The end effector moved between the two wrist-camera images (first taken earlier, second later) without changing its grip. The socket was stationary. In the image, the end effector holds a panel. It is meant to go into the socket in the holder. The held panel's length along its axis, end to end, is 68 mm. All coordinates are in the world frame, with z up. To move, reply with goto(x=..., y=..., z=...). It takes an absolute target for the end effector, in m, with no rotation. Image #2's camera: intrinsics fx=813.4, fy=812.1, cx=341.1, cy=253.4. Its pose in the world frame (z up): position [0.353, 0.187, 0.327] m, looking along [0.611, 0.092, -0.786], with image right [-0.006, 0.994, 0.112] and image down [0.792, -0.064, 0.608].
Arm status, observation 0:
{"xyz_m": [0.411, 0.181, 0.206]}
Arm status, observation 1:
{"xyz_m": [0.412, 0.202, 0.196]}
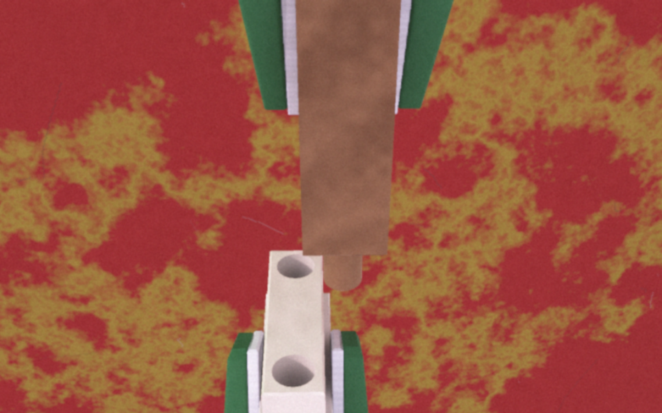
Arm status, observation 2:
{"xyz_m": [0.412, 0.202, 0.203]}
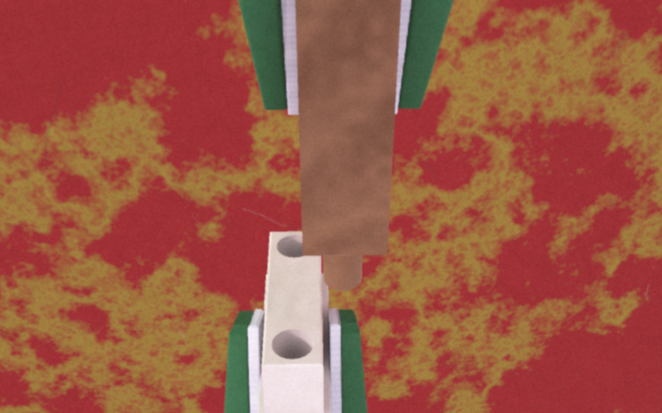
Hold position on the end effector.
goto(x=0.412, y=0.202, z=0.203)
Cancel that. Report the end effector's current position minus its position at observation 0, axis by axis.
[0.001, 0.021, -0.003]
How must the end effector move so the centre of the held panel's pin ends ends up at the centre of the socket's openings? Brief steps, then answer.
Now at [0.412, 0.202, 0.203]
Move by [0.011, -0.009, 0.004]
x: 0.412 + 0.011 = 0.423
y: 0.202 - 0.009 = 0.193
z: 0.203 + 0.004 = 0.207
Answer: goto(x=0.423, y=0.193, z=0.207)
